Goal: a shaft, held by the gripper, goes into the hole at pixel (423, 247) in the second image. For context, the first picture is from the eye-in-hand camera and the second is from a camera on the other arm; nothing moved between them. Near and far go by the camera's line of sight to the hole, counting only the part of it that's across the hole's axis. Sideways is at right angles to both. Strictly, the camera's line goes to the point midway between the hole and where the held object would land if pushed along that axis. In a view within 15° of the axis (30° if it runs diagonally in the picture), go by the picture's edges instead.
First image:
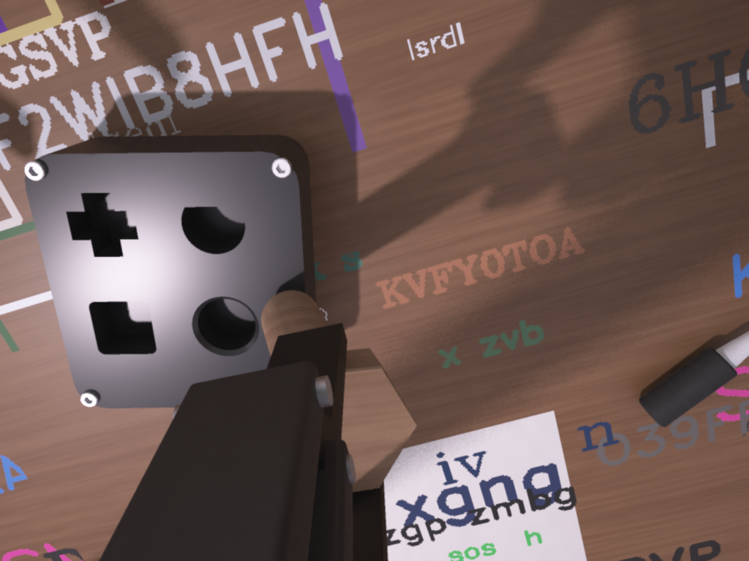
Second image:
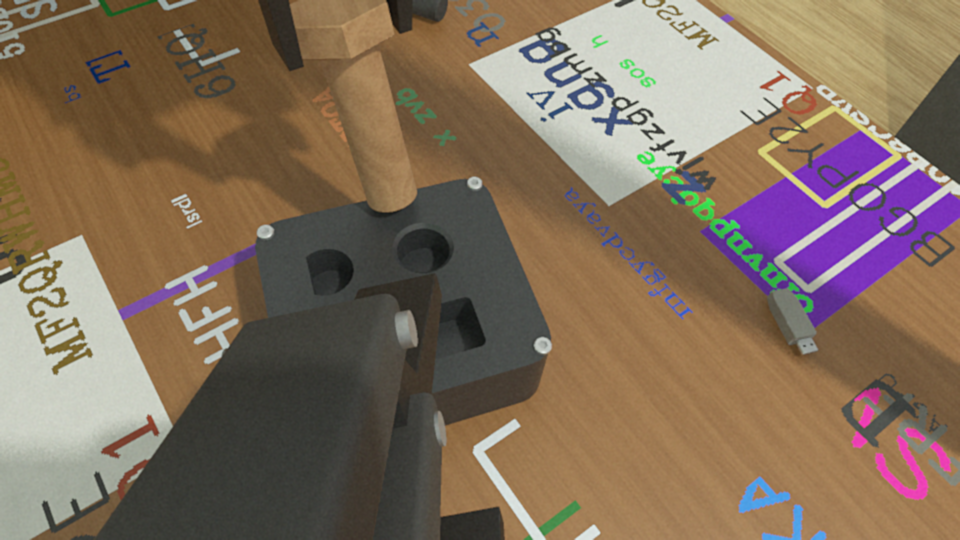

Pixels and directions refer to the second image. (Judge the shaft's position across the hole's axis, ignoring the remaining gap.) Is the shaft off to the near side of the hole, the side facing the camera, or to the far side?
far
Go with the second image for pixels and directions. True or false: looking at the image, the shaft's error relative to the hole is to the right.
False
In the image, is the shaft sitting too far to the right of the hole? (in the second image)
No
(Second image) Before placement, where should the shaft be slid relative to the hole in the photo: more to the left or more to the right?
It should be slid more to the right.
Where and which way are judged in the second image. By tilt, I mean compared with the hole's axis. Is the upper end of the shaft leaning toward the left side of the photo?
Yes
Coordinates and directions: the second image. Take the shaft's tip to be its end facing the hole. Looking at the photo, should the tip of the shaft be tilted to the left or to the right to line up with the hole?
To the left.
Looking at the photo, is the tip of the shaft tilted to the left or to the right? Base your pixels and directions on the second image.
To the right.
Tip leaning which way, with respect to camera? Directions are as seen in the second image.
Toward the camera.
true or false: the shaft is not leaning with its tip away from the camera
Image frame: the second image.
true
